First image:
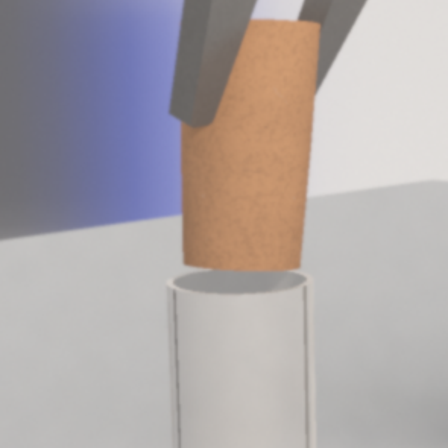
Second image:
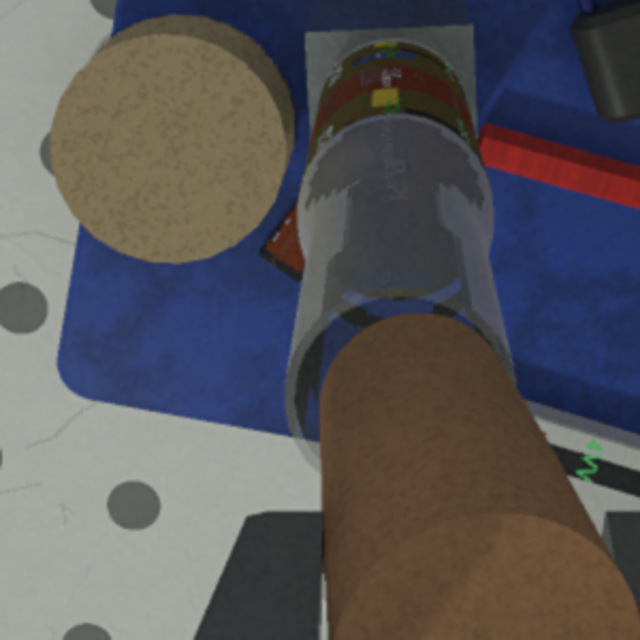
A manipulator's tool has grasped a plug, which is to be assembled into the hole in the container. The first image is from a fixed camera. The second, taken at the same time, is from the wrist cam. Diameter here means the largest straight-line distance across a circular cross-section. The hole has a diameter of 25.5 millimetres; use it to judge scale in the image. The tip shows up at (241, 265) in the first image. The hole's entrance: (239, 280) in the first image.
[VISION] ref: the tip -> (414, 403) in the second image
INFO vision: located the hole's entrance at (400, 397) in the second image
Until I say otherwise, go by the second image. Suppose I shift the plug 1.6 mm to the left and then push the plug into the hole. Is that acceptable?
No. Tilt the plug's back end 6 degrees to the left, pivoting on its tip. Then make that move, and push it straight in.
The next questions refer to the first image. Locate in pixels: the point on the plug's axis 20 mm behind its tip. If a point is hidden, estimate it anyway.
(245, 160)
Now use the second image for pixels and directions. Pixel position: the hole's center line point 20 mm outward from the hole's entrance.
(403, 486)
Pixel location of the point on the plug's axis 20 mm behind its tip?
(440, 493)
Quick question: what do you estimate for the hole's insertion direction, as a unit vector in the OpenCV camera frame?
[0.00, -0.16, 0.99]
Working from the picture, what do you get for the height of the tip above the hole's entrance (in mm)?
2.6
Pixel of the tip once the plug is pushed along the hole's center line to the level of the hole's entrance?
(414, 393)
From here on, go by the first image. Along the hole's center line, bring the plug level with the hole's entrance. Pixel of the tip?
(241, 278)
